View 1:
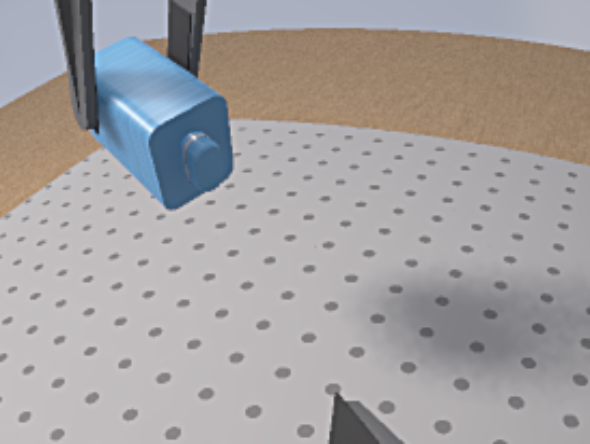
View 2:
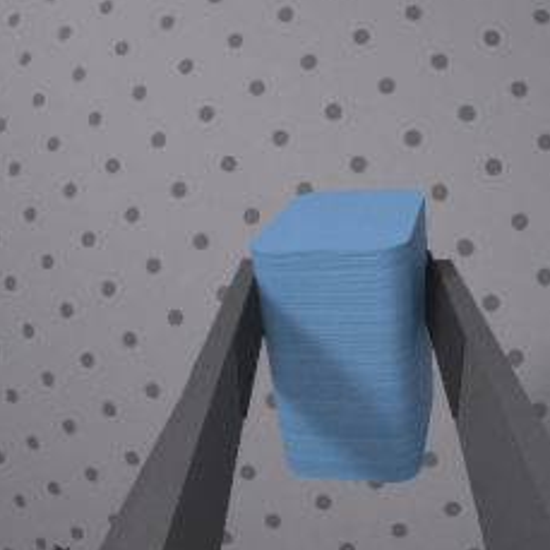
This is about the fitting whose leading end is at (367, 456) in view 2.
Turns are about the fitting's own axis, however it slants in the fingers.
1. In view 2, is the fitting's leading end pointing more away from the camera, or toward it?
away

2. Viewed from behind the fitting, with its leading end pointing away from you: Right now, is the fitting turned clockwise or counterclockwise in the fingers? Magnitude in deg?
13 deg clockwise

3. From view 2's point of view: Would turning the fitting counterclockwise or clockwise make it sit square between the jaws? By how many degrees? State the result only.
13 deg counterclockwise
